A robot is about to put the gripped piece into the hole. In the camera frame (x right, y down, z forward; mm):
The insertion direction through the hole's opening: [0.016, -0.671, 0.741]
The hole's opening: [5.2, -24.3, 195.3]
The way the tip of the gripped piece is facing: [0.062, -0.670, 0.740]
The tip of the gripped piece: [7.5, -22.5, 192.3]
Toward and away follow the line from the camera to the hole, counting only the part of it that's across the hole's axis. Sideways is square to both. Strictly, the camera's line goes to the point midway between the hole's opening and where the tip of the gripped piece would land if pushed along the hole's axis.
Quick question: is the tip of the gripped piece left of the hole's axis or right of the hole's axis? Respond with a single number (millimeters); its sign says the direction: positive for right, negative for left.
2.4
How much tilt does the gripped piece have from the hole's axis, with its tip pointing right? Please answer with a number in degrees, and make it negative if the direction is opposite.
2.6
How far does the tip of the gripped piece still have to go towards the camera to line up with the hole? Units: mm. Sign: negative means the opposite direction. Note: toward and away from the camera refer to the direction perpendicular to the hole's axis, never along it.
-0.6
